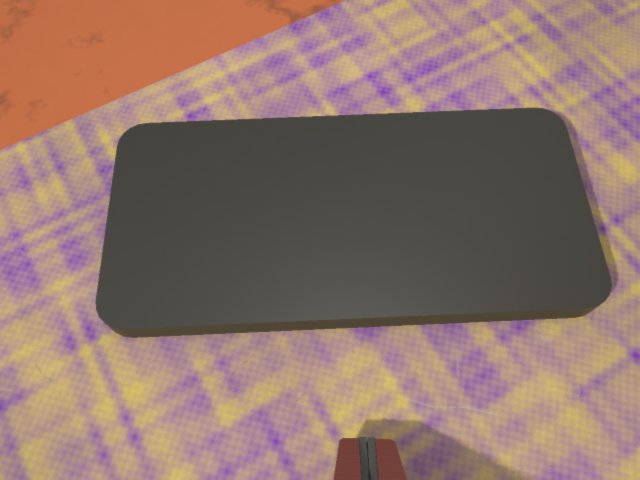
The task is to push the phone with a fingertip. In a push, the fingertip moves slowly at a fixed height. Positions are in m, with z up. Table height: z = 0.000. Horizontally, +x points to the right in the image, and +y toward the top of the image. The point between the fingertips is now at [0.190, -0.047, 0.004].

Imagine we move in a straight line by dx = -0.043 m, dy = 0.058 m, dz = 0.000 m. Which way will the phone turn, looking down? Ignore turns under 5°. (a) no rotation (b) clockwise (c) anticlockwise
b

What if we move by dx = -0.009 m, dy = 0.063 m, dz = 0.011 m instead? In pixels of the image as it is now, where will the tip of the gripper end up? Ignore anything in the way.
[327, 202]
